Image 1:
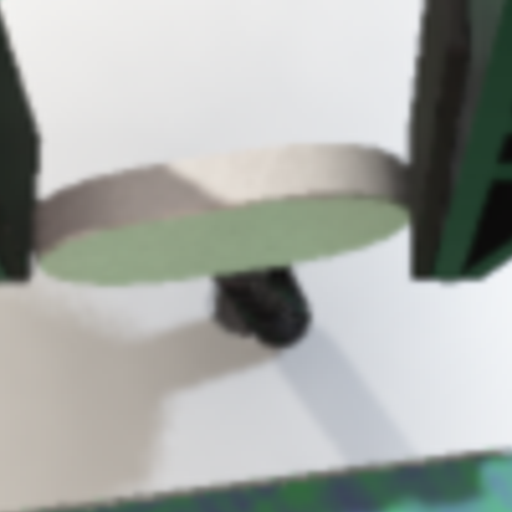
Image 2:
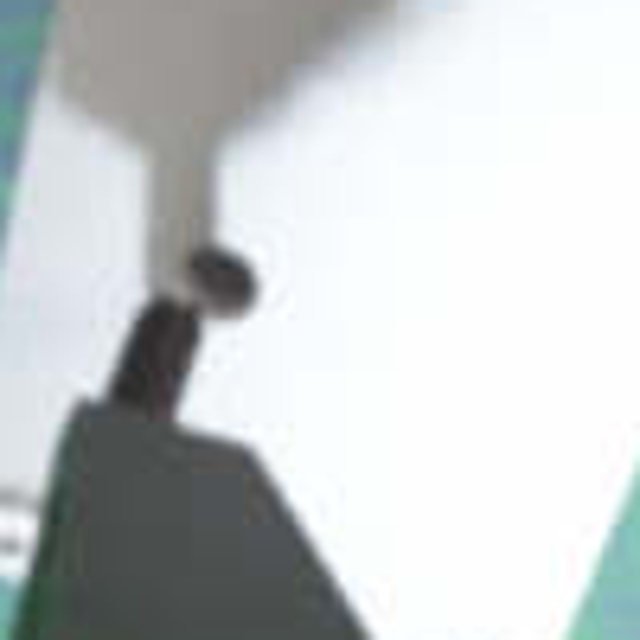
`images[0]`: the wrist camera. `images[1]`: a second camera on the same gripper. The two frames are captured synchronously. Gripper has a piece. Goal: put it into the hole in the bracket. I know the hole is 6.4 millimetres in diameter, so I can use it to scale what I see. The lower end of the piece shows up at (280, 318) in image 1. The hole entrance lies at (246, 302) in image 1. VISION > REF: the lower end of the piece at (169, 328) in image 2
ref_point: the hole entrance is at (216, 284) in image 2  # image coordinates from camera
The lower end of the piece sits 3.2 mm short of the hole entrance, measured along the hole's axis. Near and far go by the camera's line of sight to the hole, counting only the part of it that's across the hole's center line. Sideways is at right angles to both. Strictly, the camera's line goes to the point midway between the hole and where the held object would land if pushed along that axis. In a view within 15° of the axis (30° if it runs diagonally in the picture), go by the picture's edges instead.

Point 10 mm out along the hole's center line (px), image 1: (241, 286)
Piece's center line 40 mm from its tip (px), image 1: (216, 210)
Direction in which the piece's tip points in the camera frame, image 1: [0.09, 0.06, 0.99]
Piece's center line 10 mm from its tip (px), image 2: (145, 392)
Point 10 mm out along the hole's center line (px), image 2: (186, 353)
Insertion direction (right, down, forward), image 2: [0.24, -0.53, 0.81]
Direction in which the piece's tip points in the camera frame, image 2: [0.17, -0.48, 0.86]
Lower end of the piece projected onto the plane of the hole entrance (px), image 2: (178, 306)
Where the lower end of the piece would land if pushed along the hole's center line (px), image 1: (280, 323)
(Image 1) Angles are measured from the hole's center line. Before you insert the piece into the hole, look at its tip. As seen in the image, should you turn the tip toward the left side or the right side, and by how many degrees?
The left side, 5 degrees
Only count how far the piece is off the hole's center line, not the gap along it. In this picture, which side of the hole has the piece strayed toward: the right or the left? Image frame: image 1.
It has strayed toward the right.
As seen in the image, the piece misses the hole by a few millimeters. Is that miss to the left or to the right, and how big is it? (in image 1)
To the right, 3.3 mm
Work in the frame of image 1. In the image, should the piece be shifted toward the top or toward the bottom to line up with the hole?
Toward the top
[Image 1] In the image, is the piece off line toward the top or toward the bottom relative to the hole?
Toward the bottom
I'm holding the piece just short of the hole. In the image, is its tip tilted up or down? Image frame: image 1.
Down
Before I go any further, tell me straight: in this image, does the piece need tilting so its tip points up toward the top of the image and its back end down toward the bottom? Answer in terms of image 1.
Yes
